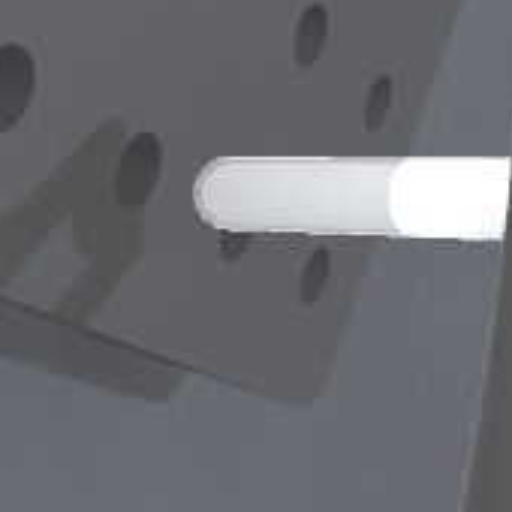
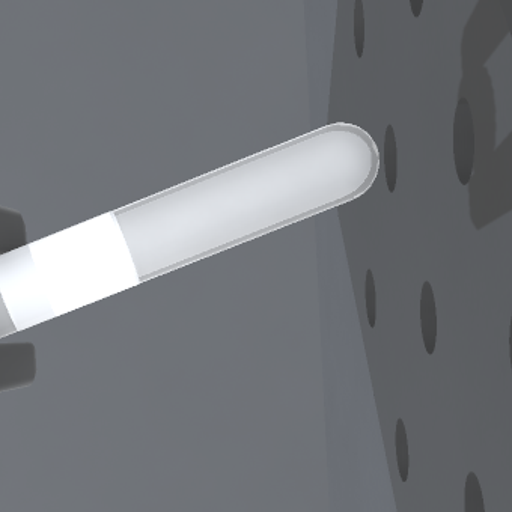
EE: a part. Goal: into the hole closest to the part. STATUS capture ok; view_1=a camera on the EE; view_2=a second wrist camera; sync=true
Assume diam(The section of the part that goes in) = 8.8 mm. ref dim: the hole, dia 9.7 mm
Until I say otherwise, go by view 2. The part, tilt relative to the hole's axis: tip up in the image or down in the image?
Up

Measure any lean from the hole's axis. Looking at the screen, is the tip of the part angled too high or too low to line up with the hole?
Too high

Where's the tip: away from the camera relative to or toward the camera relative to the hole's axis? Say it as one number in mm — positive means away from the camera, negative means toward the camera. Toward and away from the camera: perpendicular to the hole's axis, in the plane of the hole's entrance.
-1
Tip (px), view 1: (203, 192)
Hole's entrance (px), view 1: (138, 169)
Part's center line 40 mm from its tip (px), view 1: (489, 198)
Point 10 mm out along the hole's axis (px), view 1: (207, 189)
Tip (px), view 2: (375, 148)
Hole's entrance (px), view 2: (463, 141)
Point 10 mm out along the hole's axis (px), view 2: (372, 149)
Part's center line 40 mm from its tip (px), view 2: (43, 279)
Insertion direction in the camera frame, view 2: [0.99, -0.07, -0.08]
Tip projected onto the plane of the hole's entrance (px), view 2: (464, 140)
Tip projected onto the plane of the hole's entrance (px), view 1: (135, 172)

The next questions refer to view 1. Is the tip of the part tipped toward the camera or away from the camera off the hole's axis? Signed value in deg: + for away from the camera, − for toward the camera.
12.2
